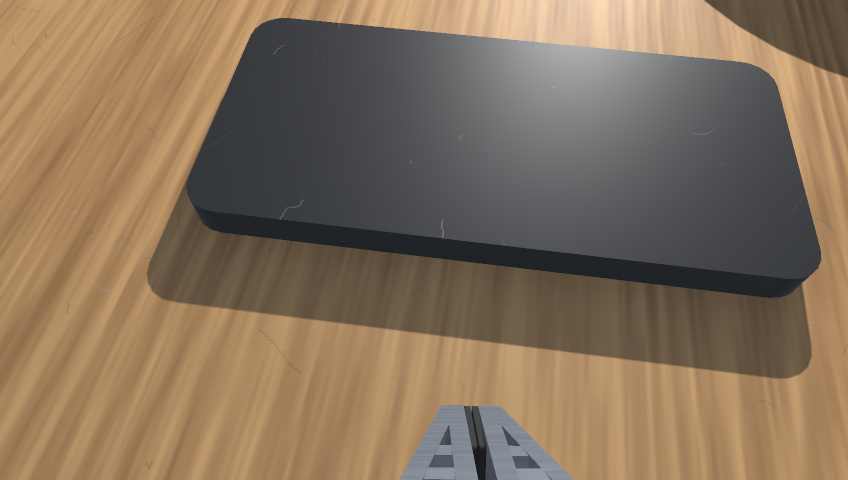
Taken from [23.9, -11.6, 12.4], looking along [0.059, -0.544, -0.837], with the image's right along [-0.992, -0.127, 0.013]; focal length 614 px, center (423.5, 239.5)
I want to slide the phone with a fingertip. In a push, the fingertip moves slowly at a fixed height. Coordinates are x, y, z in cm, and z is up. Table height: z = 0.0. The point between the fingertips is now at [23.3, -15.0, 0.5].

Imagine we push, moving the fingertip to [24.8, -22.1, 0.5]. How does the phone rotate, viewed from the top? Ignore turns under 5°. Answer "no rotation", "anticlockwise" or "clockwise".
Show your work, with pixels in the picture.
The push goes from [469, 438] to [433, 149].
In the picture, it goes mostly up.
The center of mass is at [499, 141].
The push's line passes left of the center of mass.
Pushing up, left of the center of mass, turns it clockwise.
Answer: clockwise
